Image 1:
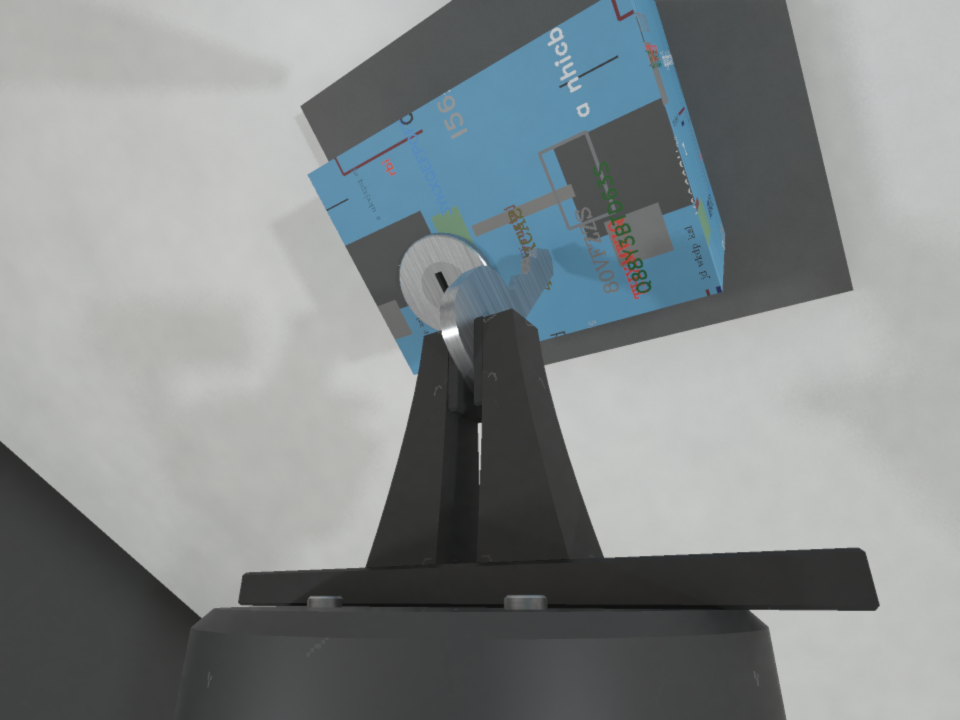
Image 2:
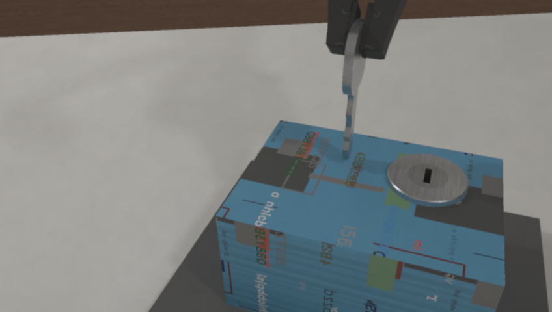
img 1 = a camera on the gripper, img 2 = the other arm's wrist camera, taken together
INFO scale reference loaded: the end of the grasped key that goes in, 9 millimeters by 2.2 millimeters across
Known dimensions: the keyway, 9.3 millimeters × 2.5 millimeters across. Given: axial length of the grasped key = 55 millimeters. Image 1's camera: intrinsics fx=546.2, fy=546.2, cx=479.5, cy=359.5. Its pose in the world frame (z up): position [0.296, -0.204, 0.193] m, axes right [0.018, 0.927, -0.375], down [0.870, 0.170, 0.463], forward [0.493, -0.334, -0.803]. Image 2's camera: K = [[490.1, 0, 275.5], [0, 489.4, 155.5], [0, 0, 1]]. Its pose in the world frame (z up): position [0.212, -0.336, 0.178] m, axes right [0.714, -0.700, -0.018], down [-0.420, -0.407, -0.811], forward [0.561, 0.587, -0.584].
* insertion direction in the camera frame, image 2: [0.02, 0.81, 0.58]
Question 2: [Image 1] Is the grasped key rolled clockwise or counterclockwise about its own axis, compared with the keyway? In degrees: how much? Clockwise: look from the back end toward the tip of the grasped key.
0 deg
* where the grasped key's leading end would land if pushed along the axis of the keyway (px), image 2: [346, 158]
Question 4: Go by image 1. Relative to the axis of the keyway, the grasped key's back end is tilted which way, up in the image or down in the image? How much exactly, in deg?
down, 3 deg
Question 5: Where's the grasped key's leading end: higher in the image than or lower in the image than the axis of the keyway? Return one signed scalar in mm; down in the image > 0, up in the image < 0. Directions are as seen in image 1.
-13.3
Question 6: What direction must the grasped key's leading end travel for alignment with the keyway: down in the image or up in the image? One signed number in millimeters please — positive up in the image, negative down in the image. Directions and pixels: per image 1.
-13.3
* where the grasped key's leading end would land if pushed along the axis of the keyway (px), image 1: [546, 254]
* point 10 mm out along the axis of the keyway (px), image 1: [429, 300]
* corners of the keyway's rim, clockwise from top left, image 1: [434, 273], [441, 270], [455, 300], [448, 302]
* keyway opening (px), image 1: [444, 287]
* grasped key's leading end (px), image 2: [346, 157]
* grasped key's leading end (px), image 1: [545, 255]
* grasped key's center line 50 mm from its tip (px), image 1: [476, 353]
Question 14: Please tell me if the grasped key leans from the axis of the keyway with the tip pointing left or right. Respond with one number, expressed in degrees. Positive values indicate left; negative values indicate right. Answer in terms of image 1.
1
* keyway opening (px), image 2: [427, 175]
